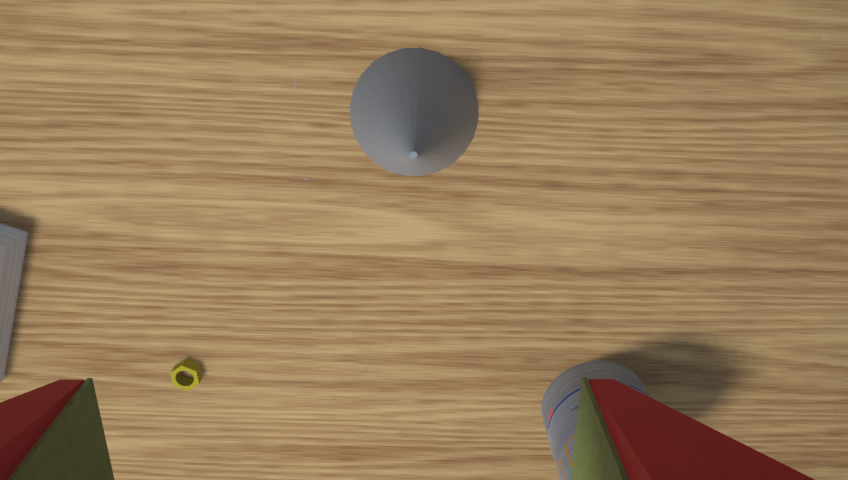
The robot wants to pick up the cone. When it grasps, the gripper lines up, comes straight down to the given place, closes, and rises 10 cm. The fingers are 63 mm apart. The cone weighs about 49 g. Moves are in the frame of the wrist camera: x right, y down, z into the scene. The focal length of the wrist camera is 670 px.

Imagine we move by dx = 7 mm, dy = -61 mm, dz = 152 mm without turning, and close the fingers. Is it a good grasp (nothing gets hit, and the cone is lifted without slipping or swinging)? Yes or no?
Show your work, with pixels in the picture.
Open fingertips: [324, 141] and [499, 141]
Their height above the table: 48 mm
Way in: clear.
The fingers overlap it by 18 mm from their tips.
Width at the pads: 15 mm
Once gripped, the pads press on it about 20° from head-on.
Weight: about 49 g
Center of mass: [414, 123], 0 mm horizontally from the middle of where it's gripped
The pads can hold that.
Answer: Yes

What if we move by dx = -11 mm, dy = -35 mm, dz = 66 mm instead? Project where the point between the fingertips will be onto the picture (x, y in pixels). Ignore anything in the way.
[327, 200]

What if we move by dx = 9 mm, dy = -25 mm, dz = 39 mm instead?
[414, 242]

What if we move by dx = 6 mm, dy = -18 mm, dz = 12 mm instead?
[388, 288]

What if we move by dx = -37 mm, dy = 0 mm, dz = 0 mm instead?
[65, 431]

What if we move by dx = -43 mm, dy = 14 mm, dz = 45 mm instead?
[153, 439]

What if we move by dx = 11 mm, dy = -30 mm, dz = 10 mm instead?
[426, 214]

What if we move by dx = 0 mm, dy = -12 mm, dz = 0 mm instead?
[341, 341]
